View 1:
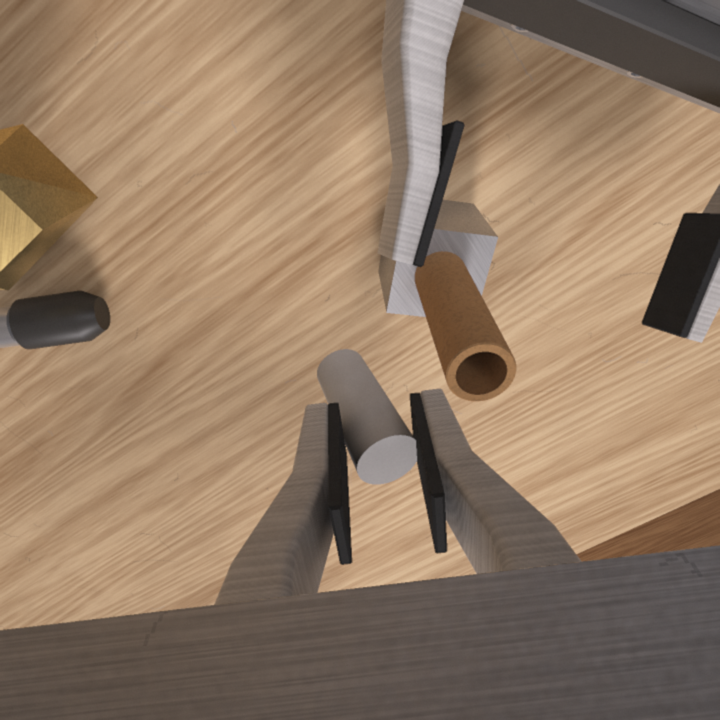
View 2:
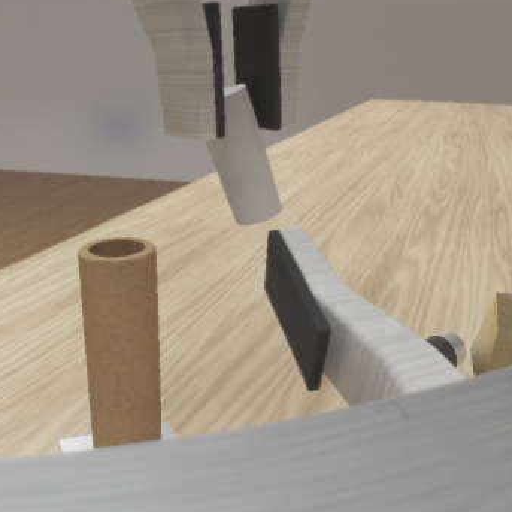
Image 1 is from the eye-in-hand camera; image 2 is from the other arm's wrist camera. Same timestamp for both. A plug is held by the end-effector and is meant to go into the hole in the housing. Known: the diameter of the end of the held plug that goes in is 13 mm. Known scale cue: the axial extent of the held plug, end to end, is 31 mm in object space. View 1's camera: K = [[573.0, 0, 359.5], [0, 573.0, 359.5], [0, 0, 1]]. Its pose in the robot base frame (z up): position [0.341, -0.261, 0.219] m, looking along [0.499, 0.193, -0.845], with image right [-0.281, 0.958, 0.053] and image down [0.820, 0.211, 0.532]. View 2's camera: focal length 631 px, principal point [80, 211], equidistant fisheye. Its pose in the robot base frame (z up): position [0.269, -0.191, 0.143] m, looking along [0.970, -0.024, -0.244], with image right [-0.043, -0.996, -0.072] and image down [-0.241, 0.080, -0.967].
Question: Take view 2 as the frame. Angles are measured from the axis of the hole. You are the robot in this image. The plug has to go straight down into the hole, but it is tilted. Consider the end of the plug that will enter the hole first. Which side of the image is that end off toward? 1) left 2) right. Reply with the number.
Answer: 2
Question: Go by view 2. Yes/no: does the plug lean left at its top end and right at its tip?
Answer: yes
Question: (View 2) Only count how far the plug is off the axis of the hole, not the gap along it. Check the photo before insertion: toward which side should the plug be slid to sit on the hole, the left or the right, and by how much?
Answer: The left, 34.3 mm
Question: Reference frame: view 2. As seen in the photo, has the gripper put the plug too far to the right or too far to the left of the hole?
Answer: It has put it too far to the right.
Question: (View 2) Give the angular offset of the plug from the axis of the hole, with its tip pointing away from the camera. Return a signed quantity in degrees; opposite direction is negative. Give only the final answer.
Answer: 3
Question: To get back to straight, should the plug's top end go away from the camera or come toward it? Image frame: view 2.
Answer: Away
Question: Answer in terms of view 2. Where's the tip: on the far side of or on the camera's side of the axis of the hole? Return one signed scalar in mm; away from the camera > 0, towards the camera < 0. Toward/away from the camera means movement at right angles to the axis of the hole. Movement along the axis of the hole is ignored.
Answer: 12.7
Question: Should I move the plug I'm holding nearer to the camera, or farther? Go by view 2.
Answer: I should move it nearer.
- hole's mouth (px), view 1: [481, 373]
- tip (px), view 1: [340, 369]
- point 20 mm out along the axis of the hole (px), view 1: [501, 422]
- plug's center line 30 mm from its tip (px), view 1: [386, 455]
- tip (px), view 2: [258, 214]
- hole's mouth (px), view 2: [116, 248]
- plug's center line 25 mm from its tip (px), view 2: [227, 119]
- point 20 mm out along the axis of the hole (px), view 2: [111, 163]
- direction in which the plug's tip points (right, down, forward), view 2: [0.37, 0.90, 0.23]
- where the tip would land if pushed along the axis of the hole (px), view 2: [258, 228]
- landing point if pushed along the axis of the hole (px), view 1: [340, 361]
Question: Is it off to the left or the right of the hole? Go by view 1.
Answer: left
